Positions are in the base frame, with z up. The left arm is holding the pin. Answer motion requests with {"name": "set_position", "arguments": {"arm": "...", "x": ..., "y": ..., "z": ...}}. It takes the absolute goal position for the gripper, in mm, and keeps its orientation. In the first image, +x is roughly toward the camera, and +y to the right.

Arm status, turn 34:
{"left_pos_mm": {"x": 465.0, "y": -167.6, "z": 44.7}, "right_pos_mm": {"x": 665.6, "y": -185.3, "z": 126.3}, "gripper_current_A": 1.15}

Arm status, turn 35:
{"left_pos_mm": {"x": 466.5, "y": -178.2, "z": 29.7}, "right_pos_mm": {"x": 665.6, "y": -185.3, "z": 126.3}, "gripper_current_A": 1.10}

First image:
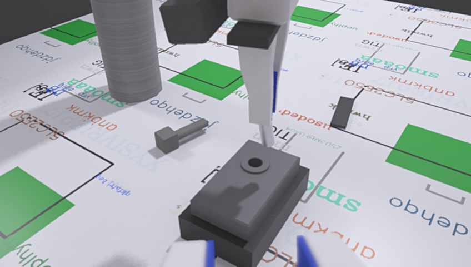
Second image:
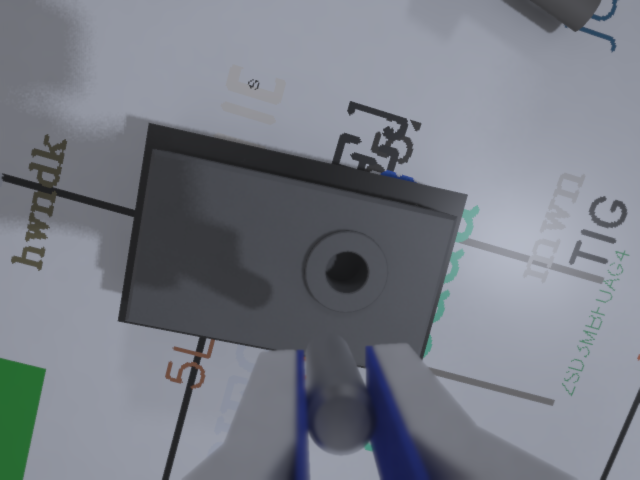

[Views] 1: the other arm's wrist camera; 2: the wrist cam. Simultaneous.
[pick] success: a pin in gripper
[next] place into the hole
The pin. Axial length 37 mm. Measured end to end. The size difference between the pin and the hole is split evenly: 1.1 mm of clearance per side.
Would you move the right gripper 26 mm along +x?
{"name": "set_position", "arguments": {"arm": "right", "x": 691.6, "y": -185.3, "z": 126.3}}
